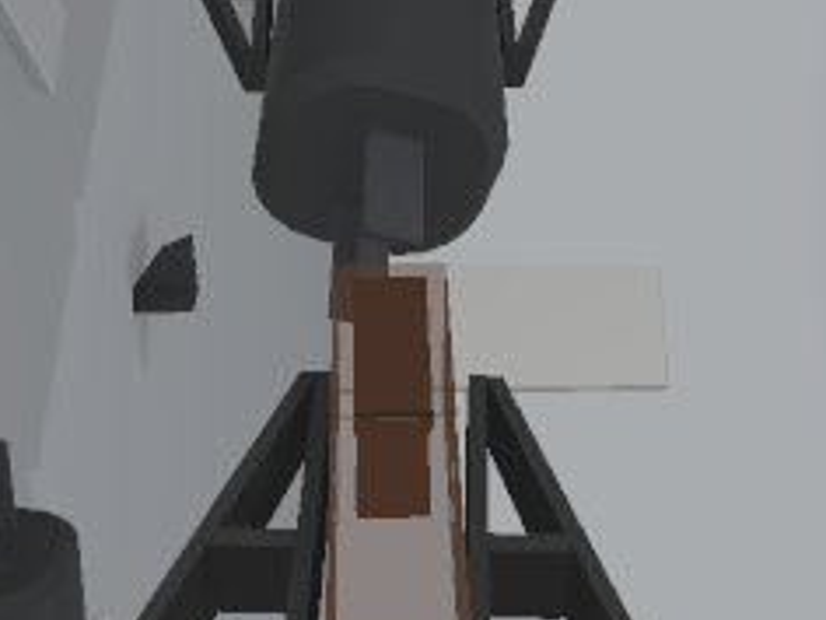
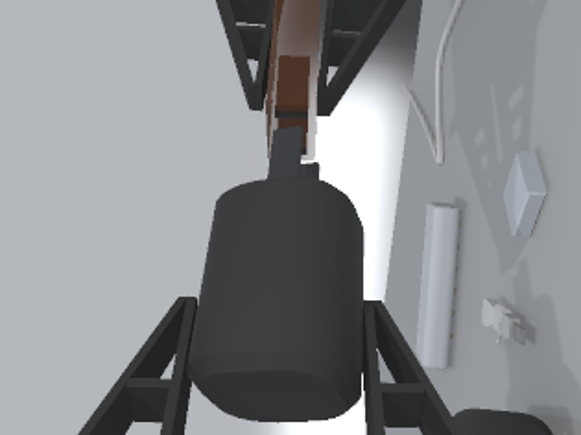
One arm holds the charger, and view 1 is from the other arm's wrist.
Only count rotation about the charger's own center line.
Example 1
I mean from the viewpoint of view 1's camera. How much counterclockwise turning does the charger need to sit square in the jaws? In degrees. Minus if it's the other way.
18

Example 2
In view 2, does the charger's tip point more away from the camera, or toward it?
away
